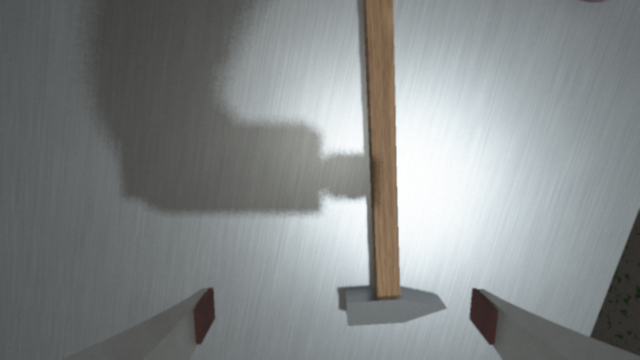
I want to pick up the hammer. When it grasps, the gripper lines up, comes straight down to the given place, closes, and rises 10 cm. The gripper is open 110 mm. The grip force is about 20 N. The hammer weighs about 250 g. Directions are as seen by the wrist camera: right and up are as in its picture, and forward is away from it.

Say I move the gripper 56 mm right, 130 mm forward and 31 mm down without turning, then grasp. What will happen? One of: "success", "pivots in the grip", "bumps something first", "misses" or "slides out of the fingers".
success

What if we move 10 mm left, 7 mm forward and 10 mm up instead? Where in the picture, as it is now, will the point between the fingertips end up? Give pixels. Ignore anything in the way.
(320, 275)

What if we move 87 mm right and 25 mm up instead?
(544, 244)
